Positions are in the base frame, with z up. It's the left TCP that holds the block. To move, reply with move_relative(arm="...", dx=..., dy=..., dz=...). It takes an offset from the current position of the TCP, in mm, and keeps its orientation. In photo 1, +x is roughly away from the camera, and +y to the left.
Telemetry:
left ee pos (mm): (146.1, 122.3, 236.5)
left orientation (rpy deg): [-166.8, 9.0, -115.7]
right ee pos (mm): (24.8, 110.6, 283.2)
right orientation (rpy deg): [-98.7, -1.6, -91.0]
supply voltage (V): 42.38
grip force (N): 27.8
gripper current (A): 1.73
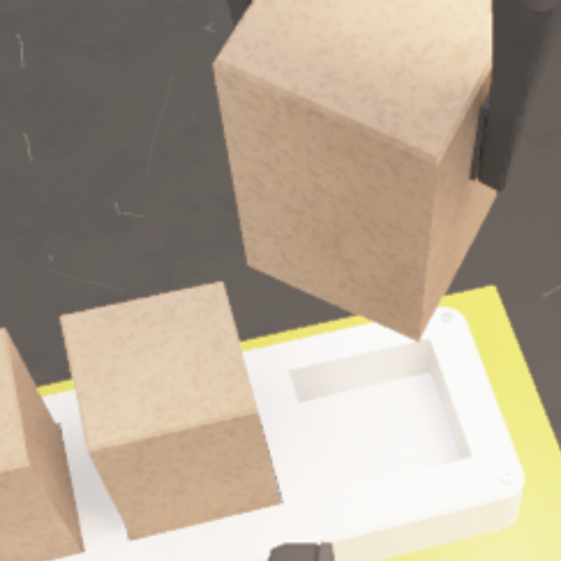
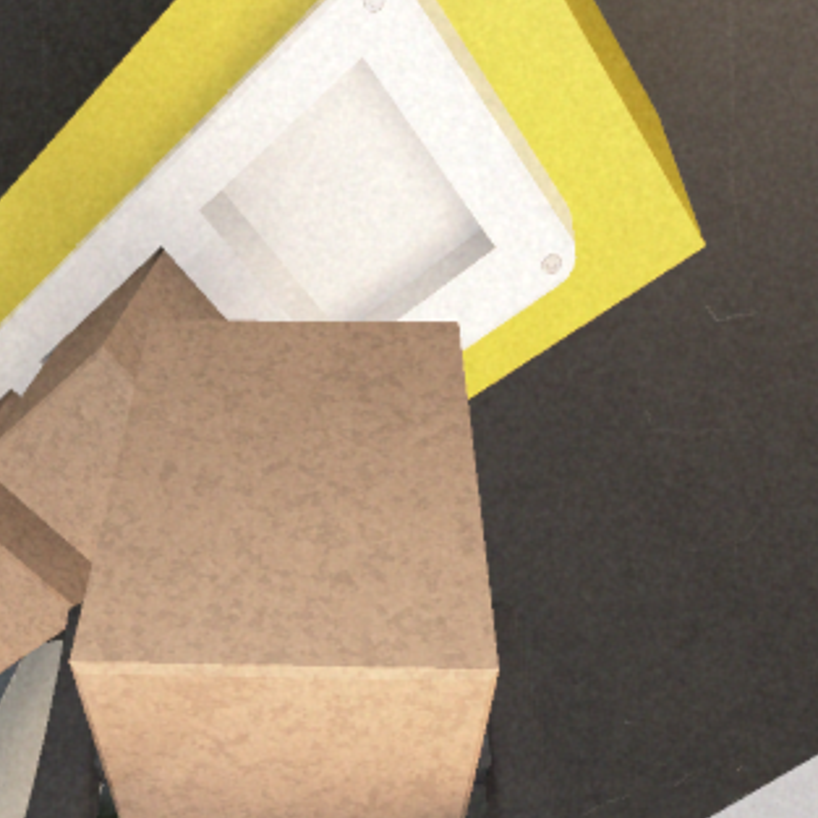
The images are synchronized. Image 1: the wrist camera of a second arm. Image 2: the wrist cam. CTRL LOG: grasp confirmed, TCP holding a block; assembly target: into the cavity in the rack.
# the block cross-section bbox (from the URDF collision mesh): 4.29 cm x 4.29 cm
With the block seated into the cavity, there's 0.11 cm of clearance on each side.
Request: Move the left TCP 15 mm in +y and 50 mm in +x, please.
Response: move_relative(arm="left", dx=50.0, dy=15.0, dz=0.0)
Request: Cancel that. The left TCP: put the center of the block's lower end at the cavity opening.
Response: move_relative(arm="left", dx=4.4, dy=1.5, dz=-79.5)
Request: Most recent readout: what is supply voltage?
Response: 42.38 V
